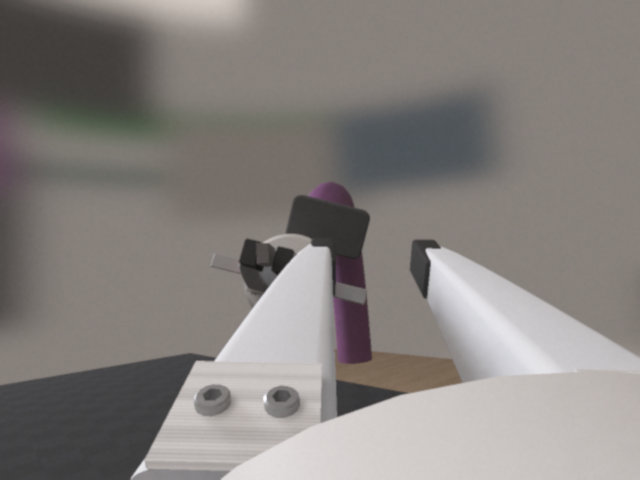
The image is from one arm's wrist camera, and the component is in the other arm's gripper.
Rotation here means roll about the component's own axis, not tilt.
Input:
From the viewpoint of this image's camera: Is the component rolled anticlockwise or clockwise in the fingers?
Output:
anticlockwise
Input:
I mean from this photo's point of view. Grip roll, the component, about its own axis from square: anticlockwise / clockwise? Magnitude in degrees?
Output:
anticlockwise, 17.5°
